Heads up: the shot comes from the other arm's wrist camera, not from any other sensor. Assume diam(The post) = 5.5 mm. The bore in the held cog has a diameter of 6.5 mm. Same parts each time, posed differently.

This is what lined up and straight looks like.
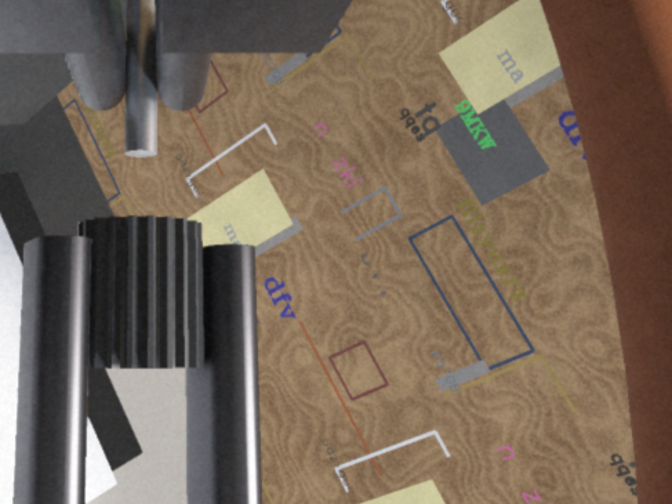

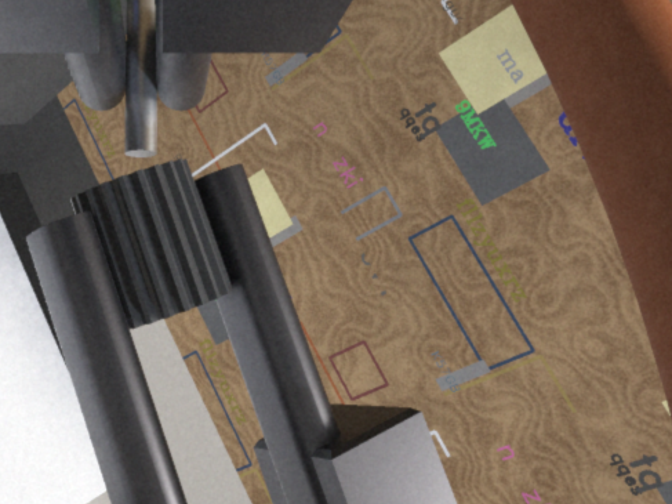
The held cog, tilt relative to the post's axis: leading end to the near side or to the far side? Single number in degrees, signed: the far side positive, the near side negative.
-5
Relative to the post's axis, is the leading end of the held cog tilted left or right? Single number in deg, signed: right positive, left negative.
-19
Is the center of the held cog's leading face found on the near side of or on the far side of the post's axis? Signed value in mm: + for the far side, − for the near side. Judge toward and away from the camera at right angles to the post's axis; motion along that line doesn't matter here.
-0.9
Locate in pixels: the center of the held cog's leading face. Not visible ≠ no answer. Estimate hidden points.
x=128, y=180
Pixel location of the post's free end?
x=140, y=153

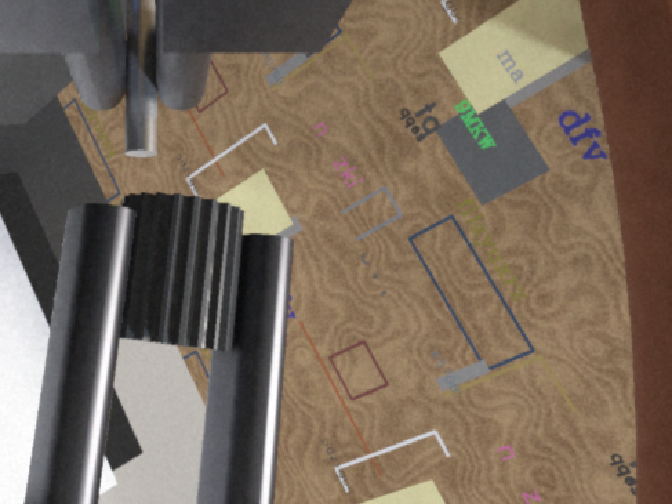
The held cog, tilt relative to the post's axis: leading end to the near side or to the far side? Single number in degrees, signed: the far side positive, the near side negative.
0
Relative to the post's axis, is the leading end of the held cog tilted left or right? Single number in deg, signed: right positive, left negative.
7
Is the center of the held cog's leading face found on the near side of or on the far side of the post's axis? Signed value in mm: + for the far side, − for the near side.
0.8
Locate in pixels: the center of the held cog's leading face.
x=183, y=205
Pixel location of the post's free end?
x=140, y=153
